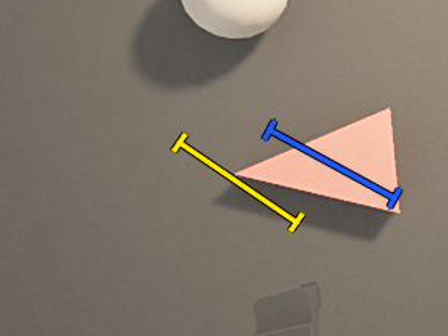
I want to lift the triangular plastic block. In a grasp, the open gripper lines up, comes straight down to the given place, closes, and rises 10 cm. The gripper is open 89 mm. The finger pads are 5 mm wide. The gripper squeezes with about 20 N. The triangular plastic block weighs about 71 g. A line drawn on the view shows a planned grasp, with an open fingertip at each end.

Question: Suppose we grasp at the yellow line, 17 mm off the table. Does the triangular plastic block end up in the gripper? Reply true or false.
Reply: false
